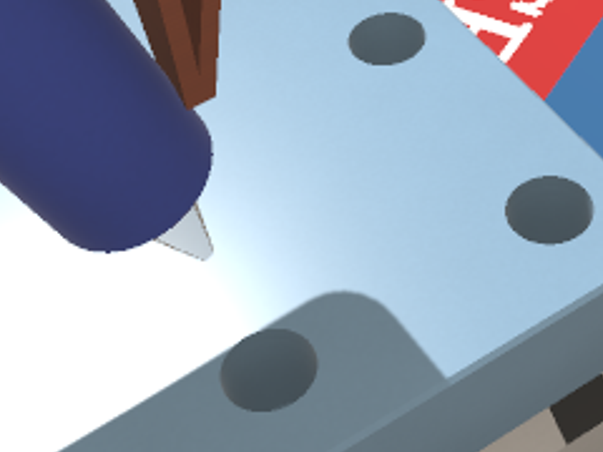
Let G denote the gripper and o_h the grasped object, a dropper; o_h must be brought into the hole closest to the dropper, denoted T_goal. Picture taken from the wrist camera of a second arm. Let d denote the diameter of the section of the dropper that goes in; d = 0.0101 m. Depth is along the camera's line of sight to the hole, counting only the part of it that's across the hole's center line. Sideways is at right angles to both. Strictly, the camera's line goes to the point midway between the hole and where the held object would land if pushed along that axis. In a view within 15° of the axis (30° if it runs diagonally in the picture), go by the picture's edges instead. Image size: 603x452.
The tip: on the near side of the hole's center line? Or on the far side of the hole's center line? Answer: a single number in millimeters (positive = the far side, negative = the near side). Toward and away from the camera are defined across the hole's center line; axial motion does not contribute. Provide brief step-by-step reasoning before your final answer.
Tip at [205, 252], hole at [268, 369]
Gap along the axis ≈ 12.2 mm
Pushed straight in, it lands at [228, 316]
Its miss has a component of 63.4 px to the far side
Scale that way ≈ 7.02 px/mm
Offset = 63.4 / 7.02 = 9.0 mm
Answer: 9.0
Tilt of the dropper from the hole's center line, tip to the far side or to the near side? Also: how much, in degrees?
5° to the far side
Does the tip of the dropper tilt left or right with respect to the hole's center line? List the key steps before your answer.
Tip at [205, 252]
30 mm back along its center line: [62, 102]
If it were straight, that would be at [133, 53]
The difference has a component of 83.0 px left
At about 11.42 px/mm, that's 83.0 / 11.42 = 7.3 mm
Its rear end leans asin(7.3 / 30) = 14° that way, so its tip points right
Answer: Right
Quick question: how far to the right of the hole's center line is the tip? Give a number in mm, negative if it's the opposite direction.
-2.3
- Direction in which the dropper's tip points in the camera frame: [0.23, 0.51, 0.83]
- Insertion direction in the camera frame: [0.04, 0.67, 0.74]
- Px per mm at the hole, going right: 9.1
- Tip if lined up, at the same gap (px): [247, 306]
